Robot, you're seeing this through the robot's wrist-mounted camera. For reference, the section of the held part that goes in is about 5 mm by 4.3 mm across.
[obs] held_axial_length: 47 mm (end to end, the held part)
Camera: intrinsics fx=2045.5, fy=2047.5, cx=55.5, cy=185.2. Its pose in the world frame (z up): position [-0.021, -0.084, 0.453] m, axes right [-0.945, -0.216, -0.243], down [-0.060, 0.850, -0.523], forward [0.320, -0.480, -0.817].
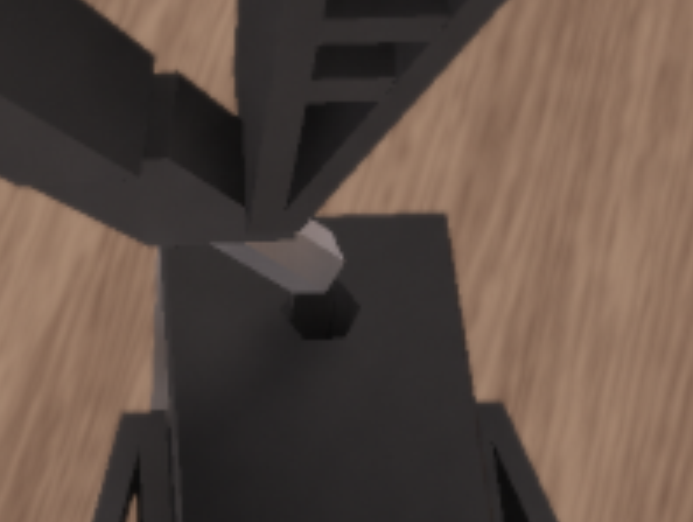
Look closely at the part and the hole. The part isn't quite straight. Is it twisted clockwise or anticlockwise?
clockwise

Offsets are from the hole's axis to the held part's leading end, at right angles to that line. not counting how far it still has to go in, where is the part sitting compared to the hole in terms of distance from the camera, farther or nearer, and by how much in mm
farther, 1 mm

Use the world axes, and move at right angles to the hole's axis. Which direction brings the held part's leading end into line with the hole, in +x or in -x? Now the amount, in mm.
1 mm -x

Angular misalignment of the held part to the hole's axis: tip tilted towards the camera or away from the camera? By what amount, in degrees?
18.7 deg away

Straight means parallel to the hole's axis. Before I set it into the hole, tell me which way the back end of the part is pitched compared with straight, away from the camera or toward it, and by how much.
Toward the camera by 18.7°

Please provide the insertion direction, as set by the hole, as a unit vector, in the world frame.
[0.21, 0.07, -0.97]

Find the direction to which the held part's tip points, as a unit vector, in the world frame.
[-0.30, -0.22, -0.93]

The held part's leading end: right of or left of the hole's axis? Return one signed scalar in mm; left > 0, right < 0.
+1

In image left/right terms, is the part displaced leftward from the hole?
Yes

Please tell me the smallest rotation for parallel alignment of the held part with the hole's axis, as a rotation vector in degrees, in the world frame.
[17, -30, 2]

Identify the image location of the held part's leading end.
(313, 263)

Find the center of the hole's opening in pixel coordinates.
(320, 308)

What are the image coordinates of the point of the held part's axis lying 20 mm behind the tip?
(167, 172)

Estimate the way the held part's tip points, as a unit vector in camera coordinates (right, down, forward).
[0.55, 0.31, 0.77]

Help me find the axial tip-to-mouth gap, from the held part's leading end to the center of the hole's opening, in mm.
4

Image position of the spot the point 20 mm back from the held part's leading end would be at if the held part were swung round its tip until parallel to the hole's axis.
(341, 93)

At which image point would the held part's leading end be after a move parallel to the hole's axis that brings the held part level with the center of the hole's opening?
(308, 295)
